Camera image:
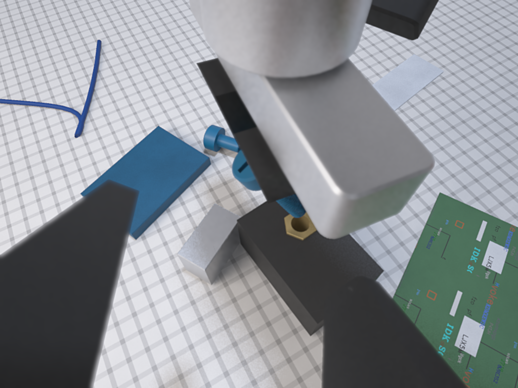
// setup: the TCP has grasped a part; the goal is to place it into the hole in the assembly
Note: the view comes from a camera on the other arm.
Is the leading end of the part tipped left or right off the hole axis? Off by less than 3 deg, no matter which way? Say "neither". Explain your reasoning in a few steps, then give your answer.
Leading end at [298, 209]
10 mm back along its center line: [292, 203]
If it were straight, that would be at [300, 201]
The difference has a component of 7.4 px left
At about 1.65 px/mm, that's 7.4 / 1.65 = 4.5 mm
Its rear end leans asin(4.5 / 10) = 27° that way, so its leading end points right
Answer: Right
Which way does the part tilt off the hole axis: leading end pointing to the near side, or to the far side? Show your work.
Leading end at [298, 209]
10 mm back along its center line: [292, 203]
If it were straight, that would be at [300, 201]
The difference has a component of 1.6 px to the near side
At about 1.42 px/mm, that's 1.6 / 1.42 = 1.1 mm
Its rear end leans asin(1.1 / 10) = 6° that way, so its leading end points to the far side
Answer: Far side
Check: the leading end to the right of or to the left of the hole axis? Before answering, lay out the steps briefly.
Leading end at [298, 209], hole at [300, 223]
Gap along the axis ≈ 20.6 mm
Pushed straight in, it lands at [296, 224]
Its miss has a component of 3.5 px left
Scale that way ≈ 1.48 px/mm
Offset = 3.5 / 1.48 = 2.4 mm
Answer: Left
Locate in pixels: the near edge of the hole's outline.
[299, 231]
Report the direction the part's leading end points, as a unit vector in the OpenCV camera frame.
[0.49, 0.43, 0.76]
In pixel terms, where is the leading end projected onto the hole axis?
[302, 209]
